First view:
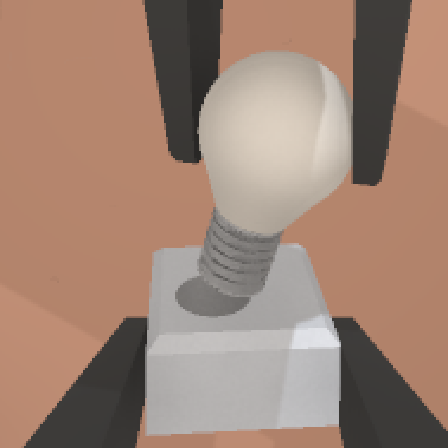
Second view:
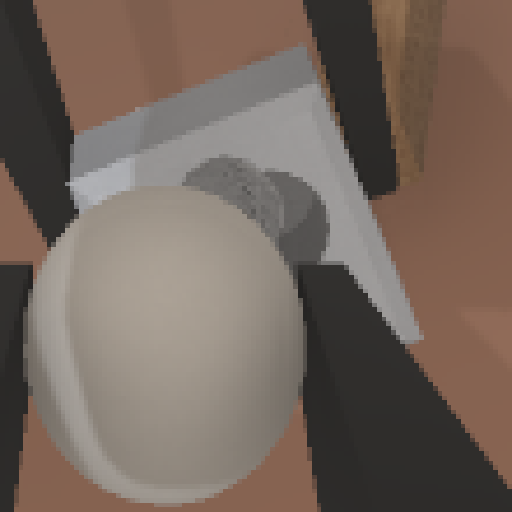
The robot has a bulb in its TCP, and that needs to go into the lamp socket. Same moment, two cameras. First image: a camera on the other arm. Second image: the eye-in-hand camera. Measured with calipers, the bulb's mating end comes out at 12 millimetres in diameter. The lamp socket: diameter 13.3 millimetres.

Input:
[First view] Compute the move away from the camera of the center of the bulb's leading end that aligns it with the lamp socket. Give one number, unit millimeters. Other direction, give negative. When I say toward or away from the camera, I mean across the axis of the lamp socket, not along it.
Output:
+6.9
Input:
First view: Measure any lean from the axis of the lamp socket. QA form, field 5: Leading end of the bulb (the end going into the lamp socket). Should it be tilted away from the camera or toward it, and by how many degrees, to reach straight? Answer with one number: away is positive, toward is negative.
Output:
-5°
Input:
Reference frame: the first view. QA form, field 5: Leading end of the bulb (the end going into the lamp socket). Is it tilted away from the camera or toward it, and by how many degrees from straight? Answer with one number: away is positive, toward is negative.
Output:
5°
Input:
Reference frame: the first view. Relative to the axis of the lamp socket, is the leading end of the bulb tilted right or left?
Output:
Left
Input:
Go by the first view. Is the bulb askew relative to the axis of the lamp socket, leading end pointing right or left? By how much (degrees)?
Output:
Left, 16°
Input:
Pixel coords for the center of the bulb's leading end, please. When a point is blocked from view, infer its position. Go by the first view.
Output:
(230, 274)
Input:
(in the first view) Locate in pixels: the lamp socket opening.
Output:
(213, 294)
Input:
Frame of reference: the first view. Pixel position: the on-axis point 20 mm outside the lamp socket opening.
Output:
(214, 186)
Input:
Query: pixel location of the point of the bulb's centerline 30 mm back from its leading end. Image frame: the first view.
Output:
(283, 111)
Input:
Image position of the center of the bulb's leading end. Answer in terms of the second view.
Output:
(231, 209)
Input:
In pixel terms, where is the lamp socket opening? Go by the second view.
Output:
(271, 229)
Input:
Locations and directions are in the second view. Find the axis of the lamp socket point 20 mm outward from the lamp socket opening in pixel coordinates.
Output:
(289, 321)
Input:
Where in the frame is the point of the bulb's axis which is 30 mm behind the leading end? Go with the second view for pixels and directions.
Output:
(154, 355)
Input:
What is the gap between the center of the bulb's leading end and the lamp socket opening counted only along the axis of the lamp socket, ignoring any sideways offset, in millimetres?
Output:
7.7 mm
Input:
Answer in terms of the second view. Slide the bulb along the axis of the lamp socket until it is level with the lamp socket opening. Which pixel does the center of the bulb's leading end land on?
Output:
(227, 179)
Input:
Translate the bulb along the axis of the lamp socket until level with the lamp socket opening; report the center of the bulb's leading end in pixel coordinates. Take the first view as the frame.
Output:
(230, 317)
